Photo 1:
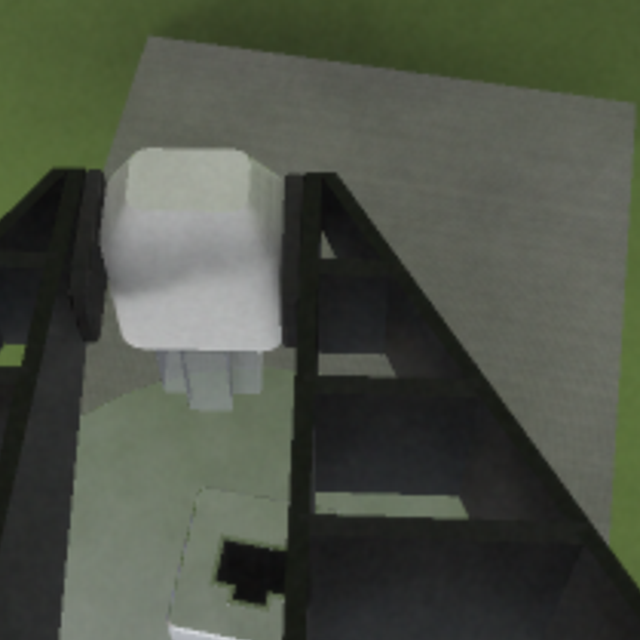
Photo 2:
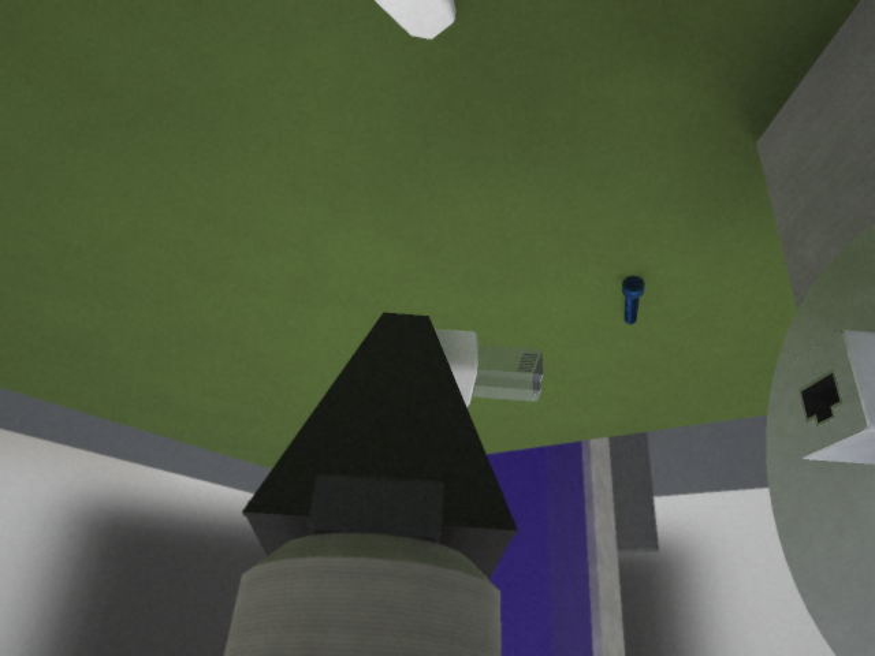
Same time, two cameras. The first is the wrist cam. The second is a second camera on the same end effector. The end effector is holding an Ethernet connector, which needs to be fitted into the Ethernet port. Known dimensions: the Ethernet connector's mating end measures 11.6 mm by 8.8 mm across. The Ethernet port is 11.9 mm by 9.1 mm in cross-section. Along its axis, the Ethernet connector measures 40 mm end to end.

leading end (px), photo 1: [214, 369]
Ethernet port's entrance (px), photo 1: [256, 567]
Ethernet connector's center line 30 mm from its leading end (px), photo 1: [196, 234]
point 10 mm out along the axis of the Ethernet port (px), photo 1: [253, 544]
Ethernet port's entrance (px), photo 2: [819, 396]
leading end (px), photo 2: [537, 375]
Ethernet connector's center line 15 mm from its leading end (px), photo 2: [473, 370]
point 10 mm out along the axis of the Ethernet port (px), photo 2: [777, 393]
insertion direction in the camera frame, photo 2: [1.00, 0.08, 0.03]
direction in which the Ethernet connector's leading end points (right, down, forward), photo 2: [1.00, 0.08, 0.03]
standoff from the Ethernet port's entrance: 0.0647 m
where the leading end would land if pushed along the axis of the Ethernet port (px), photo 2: [811, 396]
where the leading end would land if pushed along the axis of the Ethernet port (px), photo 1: [240, 557]
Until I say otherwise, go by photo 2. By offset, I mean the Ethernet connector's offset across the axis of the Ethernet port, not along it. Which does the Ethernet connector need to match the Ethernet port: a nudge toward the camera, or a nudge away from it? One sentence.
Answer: It needs a nudge toward the camera.
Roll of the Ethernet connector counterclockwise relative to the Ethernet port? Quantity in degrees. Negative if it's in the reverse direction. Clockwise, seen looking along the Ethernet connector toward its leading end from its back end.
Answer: 9.0
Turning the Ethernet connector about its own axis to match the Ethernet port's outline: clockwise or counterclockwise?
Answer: clockwise
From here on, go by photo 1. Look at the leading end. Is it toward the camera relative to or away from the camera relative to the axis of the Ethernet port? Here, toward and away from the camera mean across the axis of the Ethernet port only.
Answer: away
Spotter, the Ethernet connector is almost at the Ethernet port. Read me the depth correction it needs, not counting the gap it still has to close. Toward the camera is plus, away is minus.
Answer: +1.9 mm
